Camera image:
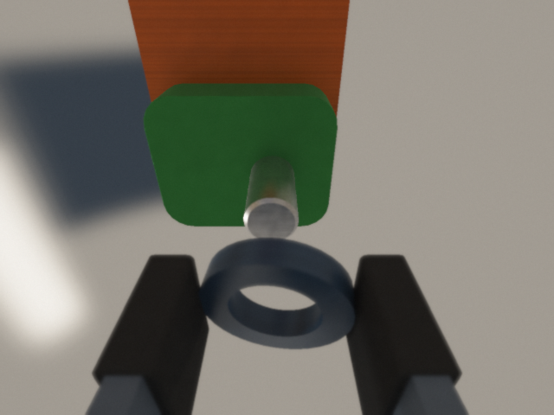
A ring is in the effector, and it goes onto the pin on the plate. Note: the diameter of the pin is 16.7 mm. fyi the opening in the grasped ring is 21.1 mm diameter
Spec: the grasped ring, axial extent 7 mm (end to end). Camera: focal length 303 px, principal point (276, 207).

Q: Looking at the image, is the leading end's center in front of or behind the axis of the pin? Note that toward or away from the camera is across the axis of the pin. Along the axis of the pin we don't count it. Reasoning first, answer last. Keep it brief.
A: Leading end at (278, 286), pin at (271, 223)
Gap along the axis ≈ 23.5 mm
Pushed straight on, it lands at (278, 225)
Its miss has a component of 2.3 px away from the viewer
Scale that way ≈ 2.64 px/mm
Offset = 2.3 / 2.64 = 0.9 mm
Answer: behind

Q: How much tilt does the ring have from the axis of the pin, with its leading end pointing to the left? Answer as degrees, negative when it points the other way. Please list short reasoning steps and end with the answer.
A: Leading end at (278, 286)
10 mm back along its center line: (272, 326)
If it were straight, that would be at (279, 323)
The difference has a component of 6.6 px to the left
At about 4.73 px/mm, that's 6.6 / 4.73 = 1.4 mm
Its rear end leans asin(1.4 / 10) = 8° that way, so its leading end points to the right
Answer: -8

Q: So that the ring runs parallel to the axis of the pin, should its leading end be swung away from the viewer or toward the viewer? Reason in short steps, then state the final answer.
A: Leading end at (278, 286)
10 mm back along its center line: (272, 326)
If it were straight, that would be at (279, 323)
The difference has a component of 3.7 px away from the viewer
At about 2.86 px/mm, that's 3.7 / 2.86 = 1.3 mm
Its rear end leans asin(1.3 / 10) = 7° that way, so its leading end points toward the viewer
Answer: away
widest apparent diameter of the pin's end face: 48 px
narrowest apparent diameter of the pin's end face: 38 px
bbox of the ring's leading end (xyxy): [208, 236, 353, 322]
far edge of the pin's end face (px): (271, 241)
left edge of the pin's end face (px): (247, 222)
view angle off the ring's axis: 57 degrees
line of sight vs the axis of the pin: 37 degrees
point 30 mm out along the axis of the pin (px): (268, 306)
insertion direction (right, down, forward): [0.00, -0.57, 0.82]
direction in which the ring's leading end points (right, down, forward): [0.14, -0.66, 0.74]
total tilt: 11 degrees
